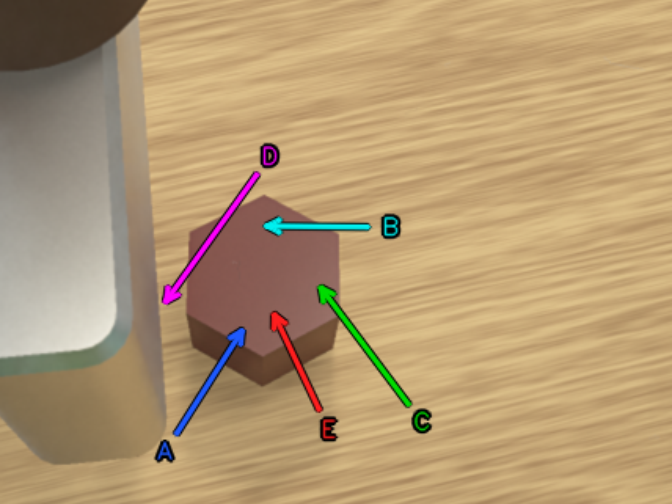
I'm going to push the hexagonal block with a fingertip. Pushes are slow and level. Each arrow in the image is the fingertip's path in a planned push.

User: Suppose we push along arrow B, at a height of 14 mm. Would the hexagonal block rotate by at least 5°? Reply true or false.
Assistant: true
